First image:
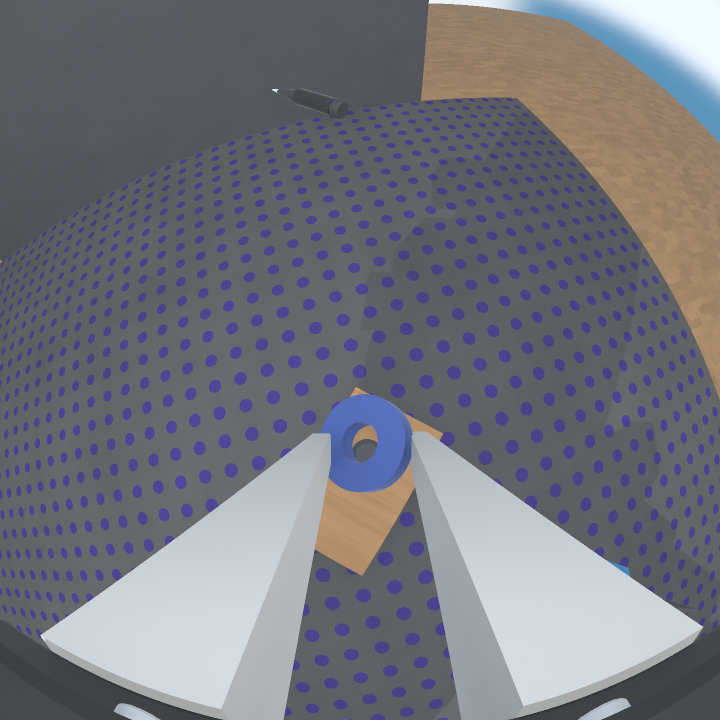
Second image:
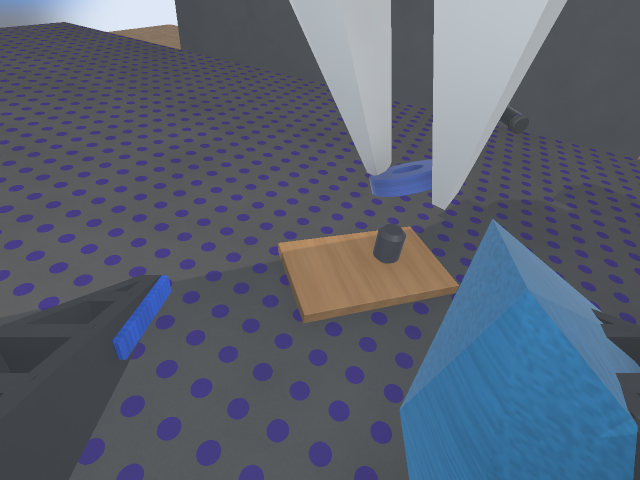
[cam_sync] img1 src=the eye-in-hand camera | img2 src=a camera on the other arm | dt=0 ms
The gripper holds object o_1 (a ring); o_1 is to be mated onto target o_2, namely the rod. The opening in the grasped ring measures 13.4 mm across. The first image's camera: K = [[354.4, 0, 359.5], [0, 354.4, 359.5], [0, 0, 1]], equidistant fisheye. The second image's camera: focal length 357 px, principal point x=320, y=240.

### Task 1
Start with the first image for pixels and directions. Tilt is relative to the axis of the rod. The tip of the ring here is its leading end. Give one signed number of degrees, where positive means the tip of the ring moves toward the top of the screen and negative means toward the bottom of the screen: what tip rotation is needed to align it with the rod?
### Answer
2

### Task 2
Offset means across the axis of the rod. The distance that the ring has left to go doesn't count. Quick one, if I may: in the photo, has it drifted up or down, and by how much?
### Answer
Up, 1 mm

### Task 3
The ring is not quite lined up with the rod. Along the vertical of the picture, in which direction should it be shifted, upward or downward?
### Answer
Downward

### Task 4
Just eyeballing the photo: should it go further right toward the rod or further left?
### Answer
It should go further left.

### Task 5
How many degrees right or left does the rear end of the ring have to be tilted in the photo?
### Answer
28° right.

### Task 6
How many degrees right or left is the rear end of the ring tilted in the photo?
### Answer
28° left.

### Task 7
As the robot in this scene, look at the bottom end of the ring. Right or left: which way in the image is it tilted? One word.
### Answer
right
